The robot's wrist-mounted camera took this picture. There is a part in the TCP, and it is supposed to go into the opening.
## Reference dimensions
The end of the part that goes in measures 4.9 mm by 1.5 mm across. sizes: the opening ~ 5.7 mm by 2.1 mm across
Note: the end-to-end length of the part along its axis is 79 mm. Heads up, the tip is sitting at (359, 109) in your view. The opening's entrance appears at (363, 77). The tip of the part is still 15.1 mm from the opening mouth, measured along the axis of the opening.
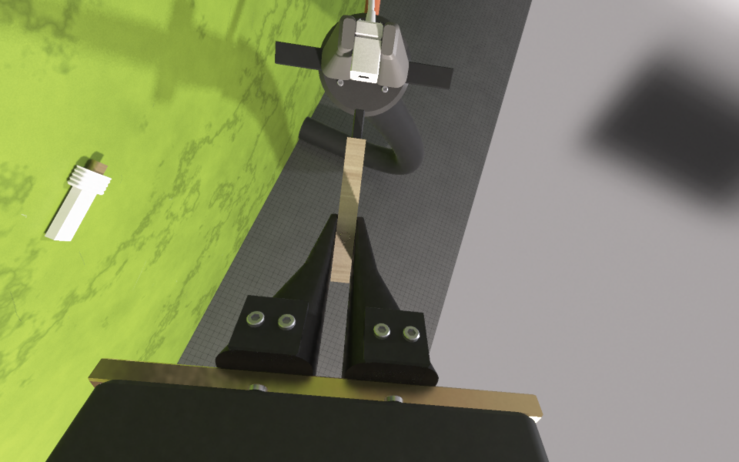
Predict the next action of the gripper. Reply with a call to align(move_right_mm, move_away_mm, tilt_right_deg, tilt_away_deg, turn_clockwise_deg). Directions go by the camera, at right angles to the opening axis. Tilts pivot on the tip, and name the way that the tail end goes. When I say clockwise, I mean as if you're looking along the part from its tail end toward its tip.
align(0.0, 0.0, 0, 0, 0)
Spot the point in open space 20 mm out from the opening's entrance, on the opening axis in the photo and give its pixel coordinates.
(358, 120)
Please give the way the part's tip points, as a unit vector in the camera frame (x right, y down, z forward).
[0.12, -0.99, 0.00]
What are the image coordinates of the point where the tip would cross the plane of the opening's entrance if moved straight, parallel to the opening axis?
(363, 77)
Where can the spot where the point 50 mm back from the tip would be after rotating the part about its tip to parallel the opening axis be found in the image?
(347, 218)
